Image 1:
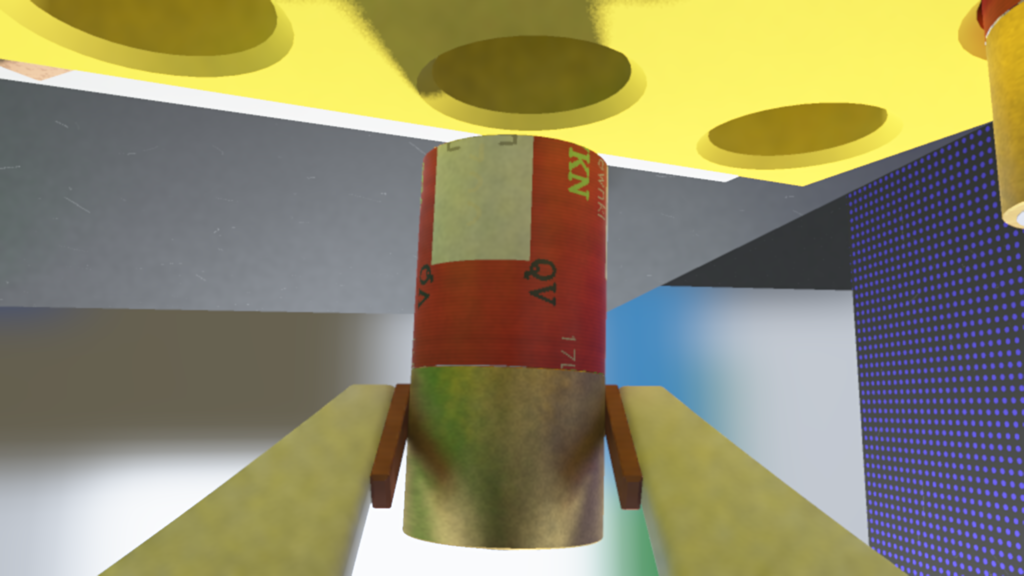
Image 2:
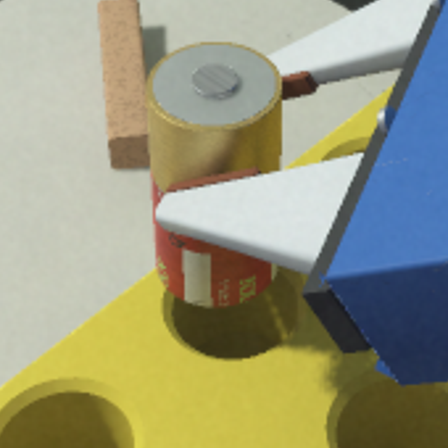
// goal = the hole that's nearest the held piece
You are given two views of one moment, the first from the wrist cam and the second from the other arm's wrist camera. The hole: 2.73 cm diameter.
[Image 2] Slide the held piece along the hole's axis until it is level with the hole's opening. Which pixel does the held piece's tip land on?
(219, 289)
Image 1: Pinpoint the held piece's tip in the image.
(515, 166)
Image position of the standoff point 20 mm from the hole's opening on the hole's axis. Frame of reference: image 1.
(531, 232)
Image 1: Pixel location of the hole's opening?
(531, 90)
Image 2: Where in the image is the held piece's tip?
(217, 260)
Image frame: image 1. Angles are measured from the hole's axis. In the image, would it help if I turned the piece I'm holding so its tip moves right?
No
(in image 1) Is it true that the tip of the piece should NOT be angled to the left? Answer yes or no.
no
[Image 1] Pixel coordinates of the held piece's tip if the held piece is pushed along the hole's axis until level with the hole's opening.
(515, 102)
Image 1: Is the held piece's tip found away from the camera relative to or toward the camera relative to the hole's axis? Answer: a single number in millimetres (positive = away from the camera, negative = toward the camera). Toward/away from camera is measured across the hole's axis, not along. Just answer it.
+4
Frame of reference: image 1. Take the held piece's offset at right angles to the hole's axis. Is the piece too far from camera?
Yes
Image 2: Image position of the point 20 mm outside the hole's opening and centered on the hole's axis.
(232, 239)
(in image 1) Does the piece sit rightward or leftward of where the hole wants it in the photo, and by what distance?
Leftward, 2 mm
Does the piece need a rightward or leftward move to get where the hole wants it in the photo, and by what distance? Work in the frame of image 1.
Rightward, 2 mm
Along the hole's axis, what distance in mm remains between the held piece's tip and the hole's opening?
9 mm
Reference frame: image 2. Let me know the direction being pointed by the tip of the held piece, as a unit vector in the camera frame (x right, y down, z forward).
[-0.06, 0.77, 0.63]
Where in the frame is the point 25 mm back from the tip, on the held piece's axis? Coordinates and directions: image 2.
(216, 176)
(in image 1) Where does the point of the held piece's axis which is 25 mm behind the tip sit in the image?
(509, 342)
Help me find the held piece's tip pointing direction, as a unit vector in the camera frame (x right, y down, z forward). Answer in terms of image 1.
[0.03, -0.98, 0.17]
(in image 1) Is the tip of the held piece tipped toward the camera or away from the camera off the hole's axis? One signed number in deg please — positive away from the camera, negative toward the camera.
+1
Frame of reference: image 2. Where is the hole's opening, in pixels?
(235, 301)
